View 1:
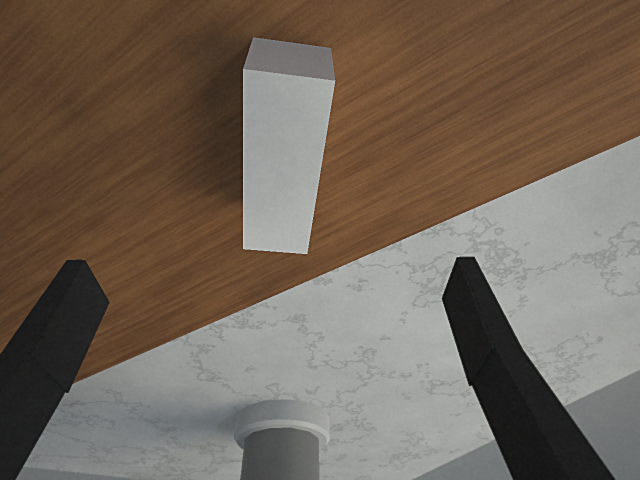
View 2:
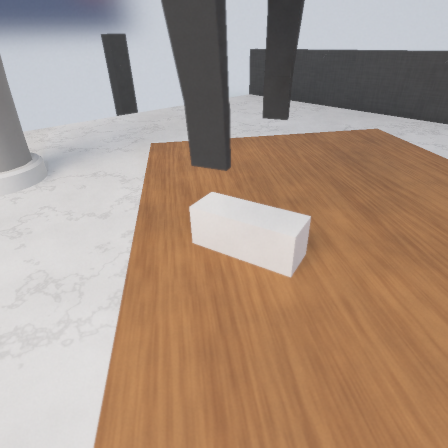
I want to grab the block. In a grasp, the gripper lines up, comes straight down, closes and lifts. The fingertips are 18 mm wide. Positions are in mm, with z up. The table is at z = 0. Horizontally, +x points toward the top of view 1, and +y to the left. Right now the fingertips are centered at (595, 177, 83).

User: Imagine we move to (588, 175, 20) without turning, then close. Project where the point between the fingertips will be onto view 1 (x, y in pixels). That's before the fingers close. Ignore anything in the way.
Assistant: (290, 177)

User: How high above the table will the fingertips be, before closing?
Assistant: 20 mm

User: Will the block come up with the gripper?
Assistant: Yes.

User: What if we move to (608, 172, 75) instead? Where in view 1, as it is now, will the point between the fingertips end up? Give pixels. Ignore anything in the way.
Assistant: (291, 227)

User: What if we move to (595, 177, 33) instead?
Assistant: (283, 180)

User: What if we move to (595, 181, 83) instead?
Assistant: (261, 280)

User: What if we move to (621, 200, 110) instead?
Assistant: (134, 306)
